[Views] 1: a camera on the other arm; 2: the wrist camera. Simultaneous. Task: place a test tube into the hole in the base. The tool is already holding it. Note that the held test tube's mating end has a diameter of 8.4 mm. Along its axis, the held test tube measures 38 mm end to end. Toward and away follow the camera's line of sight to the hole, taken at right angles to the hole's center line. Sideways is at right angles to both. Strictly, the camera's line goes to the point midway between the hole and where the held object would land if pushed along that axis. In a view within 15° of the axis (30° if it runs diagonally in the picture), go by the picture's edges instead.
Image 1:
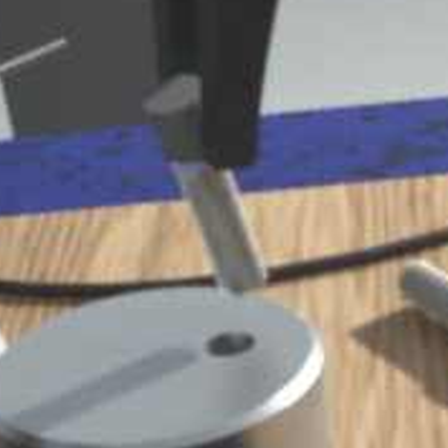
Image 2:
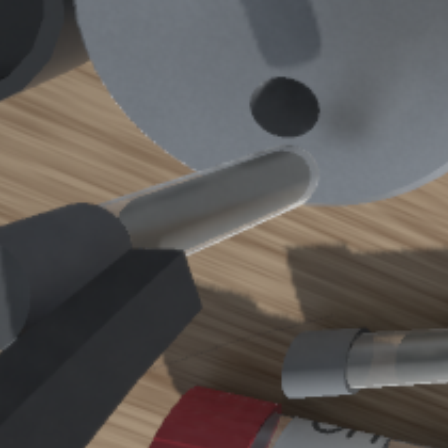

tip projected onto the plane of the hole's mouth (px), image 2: [321, 148]
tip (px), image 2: [290, 174]
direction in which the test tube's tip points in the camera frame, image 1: [0.21, 0.66, 0.72]
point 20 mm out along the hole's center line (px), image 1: [211, 235]
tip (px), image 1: [244, 285]
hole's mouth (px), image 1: [229, 344]
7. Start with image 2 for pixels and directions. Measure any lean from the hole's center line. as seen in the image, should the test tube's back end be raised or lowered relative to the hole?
it should be lowered.
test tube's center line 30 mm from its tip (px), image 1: [190, 138]
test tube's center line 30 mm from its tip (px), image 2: [68, 260]
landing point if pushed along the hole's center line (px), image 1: [250, 325]
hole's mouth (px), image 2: [284, 107]
